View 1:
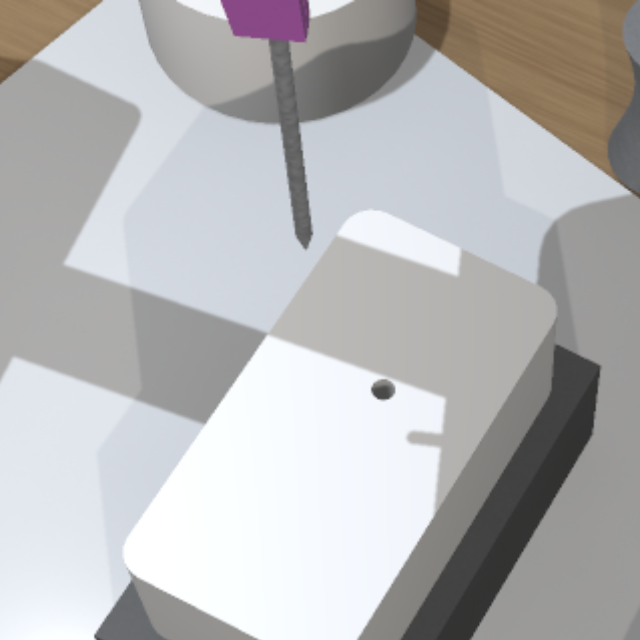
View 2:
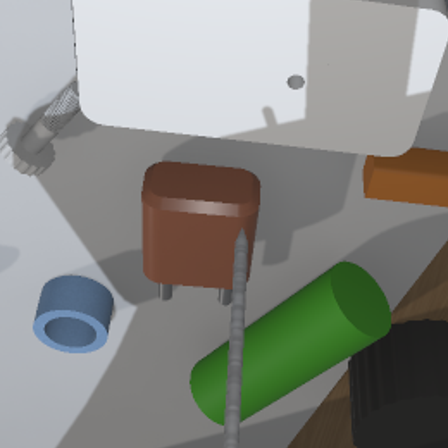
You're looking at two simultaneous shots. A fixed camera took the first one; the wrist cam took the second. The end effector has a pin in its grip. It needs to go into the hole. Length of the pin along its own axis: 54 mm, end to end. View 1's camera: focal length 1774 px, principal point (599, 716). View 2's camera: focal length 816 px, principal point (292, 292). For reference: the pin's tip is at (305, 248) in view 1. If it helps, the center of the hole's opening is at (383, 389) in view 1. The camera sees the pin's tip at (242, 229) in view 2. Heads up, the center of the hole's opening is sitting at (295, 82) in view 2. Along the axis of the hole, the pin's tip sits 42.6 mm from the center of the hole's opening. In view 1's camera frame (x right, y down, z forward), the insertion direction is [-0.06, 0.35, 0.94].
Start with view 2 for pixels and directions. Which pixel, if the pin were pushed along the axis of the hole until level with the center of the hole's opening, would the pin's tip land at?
(251, 63)
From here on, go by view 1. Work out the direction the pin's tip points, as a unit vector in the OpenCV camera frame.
[-0.08, 0.34, 0.94]
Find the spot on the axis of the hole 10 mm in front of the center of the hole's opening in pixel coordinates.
(379, 351)
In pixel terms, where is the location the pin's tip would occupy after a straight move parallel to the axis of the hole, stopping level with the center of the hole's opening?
(333, 429)
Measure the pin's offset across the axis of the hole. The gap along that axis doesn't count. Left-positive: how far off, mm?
7.6 mm
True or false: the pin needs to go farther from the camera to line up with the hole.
True
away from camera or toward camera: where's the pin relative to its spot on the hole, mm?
toward camera, 5.5 mm
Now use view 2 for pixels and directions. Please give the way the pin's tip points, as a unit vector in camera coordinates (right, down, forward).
[0.00, -0.79, 0.62]
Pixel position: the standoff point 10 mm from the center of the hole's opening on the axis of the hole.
(296, 115)
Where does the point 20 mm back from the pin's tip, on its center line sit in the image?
(236, 334)
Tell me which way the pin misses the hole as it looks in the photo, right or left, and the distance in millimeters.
Left, 8.6 millimeters
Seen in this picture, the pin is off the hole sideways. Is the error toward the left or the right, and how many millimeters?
Toward the left, 8.6 mm
